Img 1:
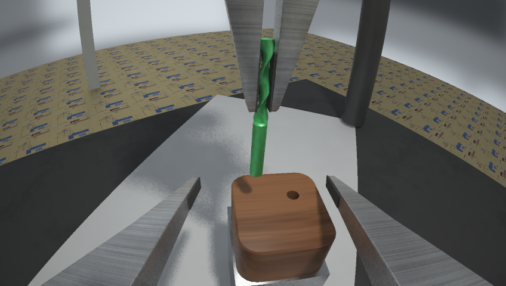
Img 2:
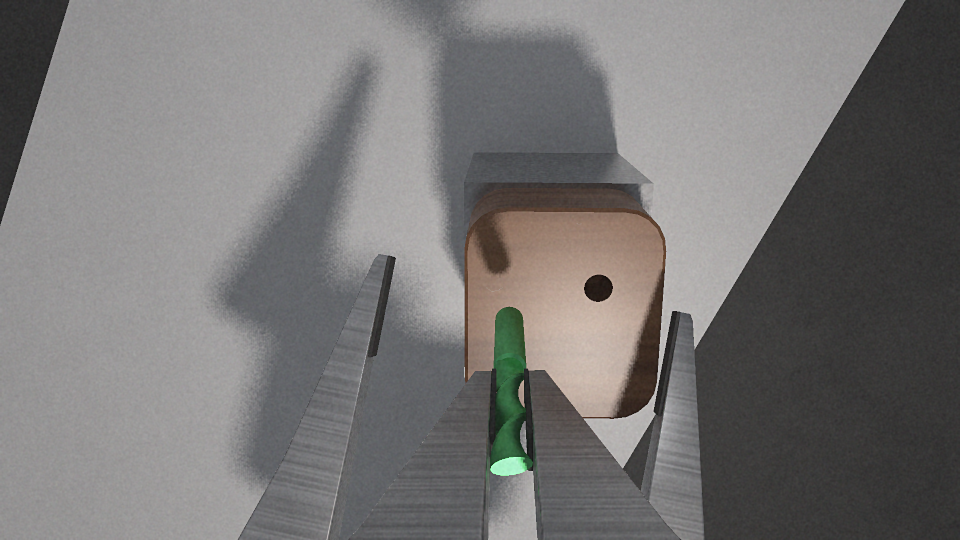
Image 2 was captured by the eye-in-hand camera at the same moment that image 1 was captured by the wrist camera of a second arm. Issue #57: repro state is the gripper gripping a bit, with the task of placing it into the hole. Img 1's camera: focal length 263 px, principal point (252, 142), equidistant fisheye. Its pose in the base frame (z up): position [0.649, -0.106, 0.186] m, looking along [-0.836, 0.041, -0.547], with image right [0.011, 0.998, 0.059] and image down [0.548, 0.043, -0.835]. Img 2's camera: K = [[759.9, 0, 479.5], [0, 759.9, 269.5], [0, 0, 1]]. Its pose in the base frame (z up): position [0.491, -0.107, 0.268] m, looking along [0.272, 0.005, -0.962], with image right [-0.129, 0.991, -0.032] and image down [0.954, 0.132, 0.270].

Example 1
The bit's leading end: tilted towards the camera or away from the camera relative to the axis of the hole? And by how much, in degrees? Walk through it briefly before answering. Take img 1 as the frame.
Leading end at (256, 173)
50 mm back along its center line: (264, 76)
If it were straight, that would be at (264, 76)
The difference has a component of 0.0 px away from the camera
At about 0.83 px/mm, that's 0.0 / 0.83 = 0.0 mm
Its tail end leans asin(0.0 / 50) = 0° that way
Answer: 0°
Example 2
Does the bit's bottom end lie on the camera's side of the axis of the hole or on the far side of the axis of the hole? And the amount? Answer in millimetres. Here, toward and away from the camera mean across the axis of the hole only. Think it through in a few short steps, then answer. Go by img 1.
Img 1: leading end at (256, 173), hole at (292, 195)
Img 2: leading end at (509, 319), hole at (598, 288)
Let g be the gap along the axis, d the offset away from img 1's camera, and s the offset to the right in img 1
s ≈ -21.0 mm
In img 1 it looks 6.4 mm out along the axis: 0.73 g + 0.68 d + 0.07 s = 6.4
In img 2 it looks -0.9 mm out along the axis: 0.32 g - 0.72 d + 0.62 s = -0.9
Solving: g = 18.7 mm, d = -8.5 mm
Answer: camera's side, 8.5 mm
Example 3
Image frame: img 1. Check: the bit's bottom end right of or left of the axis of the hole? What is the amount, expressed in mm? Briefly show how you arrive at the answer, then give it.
Leading end at (256, 173), hole at (292, 195)
Gap along the axis ≈ 18.8 mm
Pushed straight in, it lands at (253, 200)
Its miss has a component of 38.0 px left
Scale that way ≈ 1.81 px/mm
Offset = 38.0 / 1.81 = 21.0 mm
Answer: left, 21.0 mm
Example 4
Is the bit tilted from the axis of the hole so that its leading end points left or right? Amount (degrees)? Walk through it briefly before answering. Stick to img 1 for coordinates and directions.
Leading end at (256, 173)
50 mm back along its center line: (264, 76)
If it were straight, that would be at (264, 76)
The difference has a component of 0.0 px left
At about 2.5 px/mm, that's 0.0 / 2.5 = 0.0 mm
Its tail end leans asin(0.0 / 50) = 0° that way
Answer: 0°
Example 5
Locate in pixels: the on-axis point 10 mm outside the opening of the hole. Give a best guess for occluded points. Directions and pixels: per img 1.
(295, 181)
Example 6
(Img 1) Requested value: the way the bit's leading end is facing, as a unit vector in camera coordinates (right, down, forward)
[-0.06, 0.84, 0.55]
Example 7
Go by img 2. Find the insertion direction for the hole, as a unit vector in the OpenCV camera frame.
[0.03, -0.27, 0.96]
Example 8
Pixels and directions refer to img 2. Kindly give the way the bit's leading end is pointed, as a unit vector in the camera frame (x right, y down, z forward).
[0.03, -0.27, 0.96]
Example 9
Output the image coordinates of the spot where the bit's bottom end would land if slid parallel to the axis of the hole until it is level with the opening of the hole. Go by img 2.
(508, 294)
